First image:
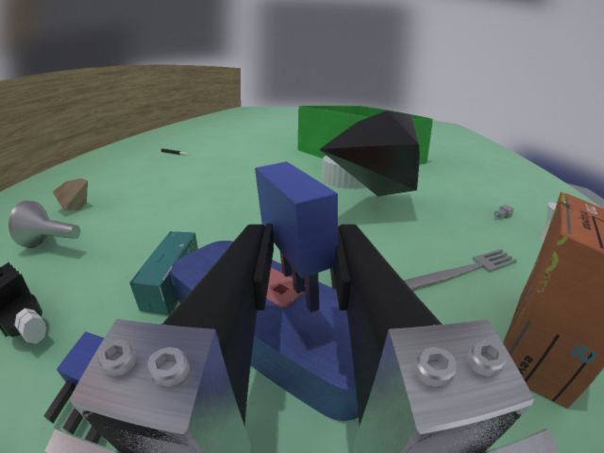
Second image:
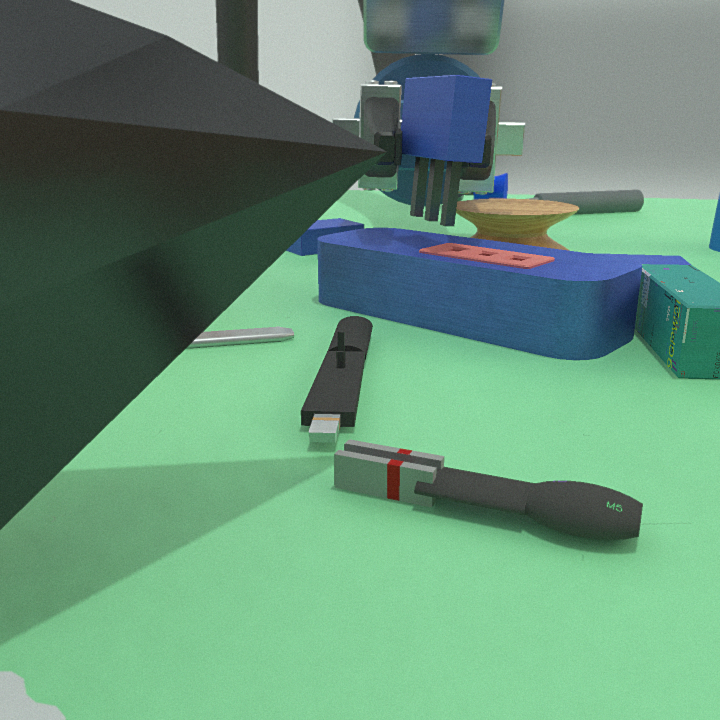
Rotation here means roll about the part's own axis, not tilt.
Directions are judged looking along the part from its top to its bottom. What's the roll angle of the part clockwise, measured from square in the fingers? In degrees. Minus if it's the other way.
-25
